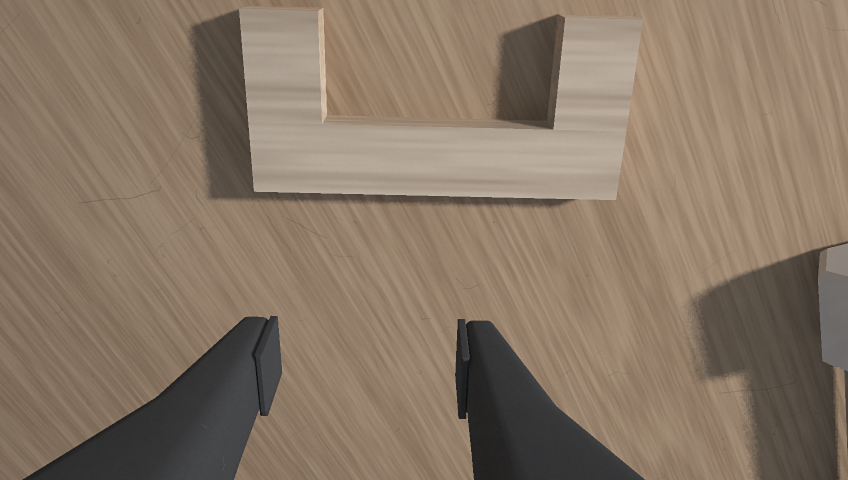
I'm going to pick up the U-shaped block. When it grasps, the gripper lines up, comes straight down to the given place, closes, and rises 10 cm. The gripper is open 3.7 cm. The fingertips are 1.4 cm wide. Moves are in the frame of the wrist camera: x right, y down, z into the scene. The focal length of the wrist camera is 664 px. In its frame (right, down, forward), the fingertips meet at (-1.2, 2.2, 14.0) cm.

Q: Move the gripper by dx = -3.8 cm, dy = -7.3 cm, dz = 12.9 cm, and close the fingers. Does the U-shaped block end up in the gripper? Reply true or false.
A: false

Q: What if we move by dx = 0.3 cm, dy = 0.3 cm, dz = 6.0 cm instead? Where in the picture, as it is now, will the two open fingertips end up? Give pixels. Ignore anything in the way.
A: (333, 323) and (456, 325)

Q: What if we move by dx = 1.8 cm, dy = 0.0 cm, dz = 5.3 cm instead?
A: (383, 315) and (510, 317)

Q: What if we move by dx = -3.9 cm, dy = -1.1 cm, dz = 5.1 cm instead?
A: (184, 276) and (313, 278)
